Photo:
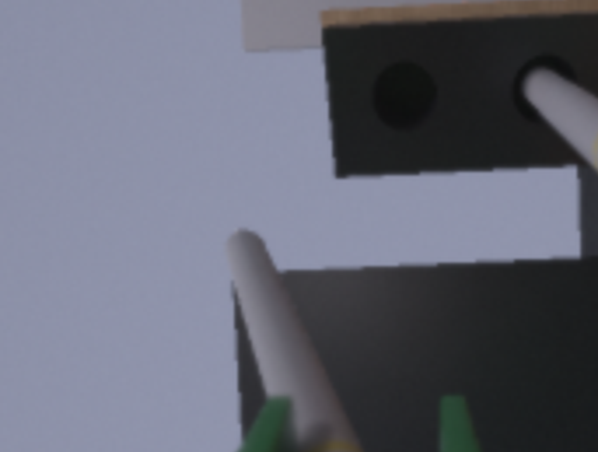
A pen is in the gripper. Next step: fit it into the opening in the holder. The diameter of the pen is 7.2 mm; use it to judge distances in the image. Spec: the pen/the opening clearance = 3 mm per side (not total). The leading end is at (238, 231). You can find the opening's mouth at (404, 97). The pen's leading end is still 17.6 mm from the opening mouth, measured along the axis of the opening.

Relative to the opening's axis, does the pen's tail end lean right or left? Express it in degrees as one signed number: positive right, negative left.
17
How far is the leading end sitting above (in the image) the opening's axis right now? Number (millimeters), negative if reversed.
-22.6
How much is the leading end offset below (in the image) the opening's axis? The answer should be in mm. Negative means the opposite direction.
22.6
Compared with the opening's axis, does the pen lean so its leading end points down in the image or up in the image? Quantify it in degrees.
0°
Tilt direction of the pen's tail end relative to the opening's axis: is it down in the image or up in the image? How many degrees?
0°
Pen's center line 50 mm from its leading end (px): (269, 314)
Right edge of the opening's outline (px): (437, 97)
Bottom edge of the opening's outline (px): (405, 131)
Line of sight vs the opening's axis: 6°
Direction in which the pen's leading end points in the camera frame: [-0.28, -0.42, 0.86]
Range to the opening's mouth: 18.0 cm
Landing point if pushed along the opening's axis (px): (254, 210)
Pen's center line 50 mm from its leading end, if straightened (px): (166, 320)
